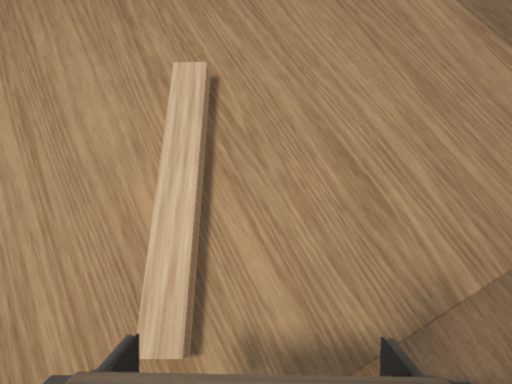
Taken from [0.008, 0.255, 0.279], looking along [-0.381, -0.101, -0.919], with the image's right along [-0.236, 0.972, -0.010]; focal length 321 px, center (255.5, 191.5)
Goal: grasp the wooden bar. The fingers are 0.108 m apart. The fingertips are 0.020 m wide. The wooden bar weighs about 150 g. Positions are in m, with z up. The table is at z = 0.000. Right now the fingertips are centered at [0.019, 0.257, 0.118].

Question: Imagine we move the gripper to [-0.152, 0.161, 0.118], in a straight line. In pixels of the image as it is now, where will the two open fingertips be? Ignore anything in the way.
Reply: [102, 45] and [259, 46]

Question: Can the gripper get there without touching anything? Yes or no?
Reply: Yes

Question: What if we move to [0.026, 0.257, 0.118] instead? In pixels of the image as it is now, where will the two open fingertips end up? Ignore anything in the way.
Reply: [133, 371] and [378, 375]

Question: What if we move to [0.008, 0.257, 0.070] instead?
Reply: [173, 329] and [354, 331]
